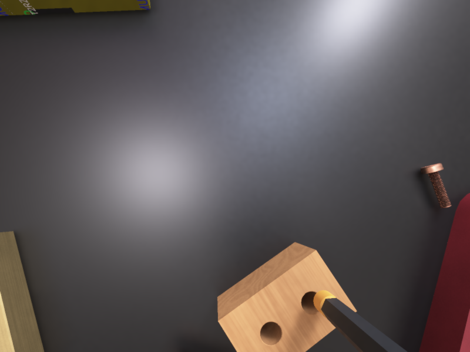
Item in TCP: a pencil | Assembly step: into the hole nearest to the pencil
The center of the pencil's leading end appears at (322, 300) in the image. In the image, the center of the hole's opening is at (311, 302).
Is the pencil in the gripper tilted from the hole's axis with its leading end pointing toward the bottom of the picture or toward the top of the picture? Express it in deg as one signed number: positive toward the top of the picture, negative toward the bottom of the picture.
0

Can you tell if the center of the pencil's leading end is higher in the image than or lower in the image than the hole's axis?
higher

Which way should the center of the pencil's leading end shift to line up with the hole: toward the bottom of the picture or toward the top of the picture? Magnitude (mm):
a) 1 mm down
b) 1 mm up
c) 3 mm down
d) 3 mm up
c

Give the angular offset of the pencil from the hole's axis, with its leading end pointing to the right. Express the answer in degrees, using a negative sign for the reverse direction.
2

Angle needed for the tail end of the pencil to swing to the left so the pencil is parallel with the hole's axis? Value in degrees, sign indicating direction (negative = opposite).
-2
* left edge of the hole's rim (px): (301, 303)
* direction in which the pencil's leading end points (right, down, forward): [-0.04, 0.14, 0.99]
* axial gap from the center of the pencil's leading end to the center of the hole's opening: 5 mm
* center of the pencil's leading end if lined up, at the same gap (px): (316, 306)
